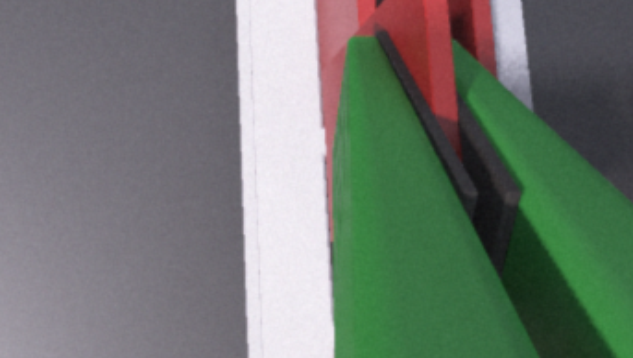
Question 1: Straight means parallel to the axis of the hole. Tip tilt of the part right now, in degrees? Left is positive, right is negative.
+3°
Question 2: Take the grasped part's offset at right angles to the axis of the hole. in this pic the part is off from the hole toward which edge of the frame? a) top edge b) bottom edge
a
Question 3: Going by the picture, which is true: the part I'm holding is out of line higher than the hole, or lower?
higher
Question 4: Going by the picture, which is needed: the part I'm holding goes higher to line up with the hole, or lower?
lower
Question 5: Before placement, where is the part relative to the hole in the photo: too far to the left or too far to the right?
It's too far to the left.
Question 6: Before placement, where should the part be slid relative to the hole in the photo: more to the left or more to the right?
It should be slid more to the right.
